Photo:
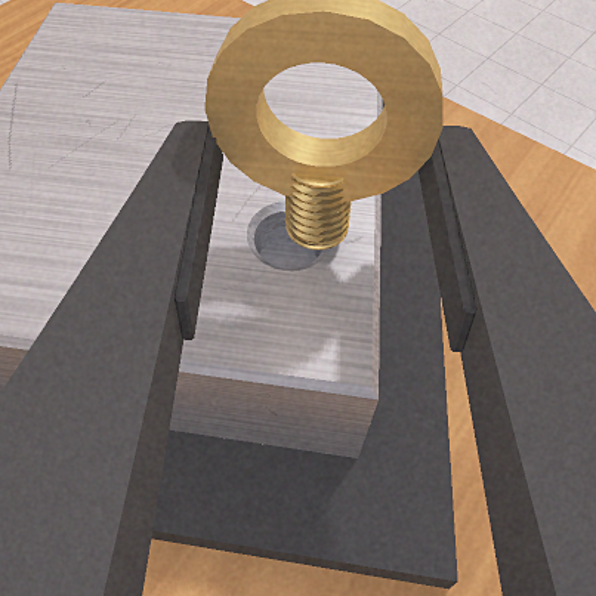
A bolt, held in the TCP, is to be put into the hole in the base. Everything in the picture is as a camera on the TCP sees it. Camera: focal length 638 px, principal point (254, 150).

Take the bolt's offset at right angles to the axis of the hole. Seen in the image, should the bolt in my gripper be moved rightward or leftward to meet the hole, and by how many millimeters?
Leftward, 4 mm
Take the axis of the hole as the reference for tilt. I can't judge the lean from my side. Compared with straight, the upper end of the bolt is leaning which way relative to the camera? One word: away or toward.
away
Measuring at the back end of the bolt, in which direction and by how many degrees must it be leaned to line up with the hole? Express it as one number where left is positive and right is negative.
-3°
